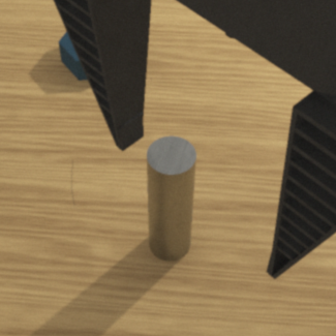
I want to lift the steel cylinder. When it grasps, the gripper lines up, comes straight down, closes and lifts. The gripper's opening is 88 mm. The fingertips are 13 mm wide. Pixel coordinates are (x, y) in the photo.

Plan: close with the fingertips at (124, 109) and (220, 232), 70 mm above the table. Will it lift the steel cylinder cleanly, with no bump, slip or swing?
Yes.
